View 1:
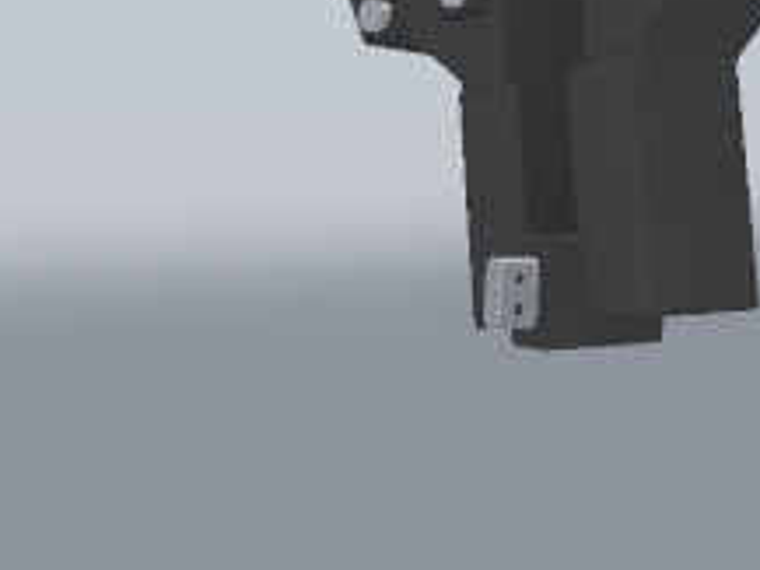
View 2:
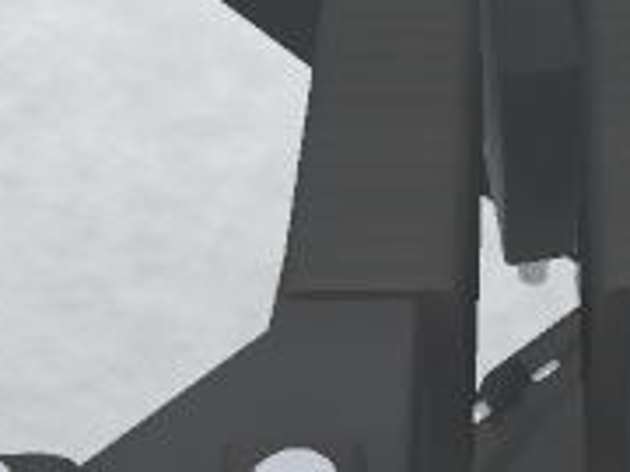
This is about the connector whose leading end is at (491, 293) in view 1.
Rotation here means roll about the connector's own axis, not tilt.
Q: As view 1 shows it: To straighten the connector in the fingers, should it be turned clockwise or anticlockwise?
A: anticlockwise
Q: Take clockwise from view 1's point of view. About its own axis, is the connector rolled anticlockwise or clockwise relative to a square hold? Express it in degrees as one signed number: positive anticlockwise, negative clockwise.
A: -10
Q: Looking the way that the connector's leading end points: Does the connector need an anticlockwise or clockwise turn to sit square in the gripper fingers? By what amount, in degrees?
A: clockwise, 10°
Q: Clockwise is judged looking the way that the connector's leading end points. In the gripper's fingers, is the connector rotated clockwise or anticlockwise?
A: anticlockwise
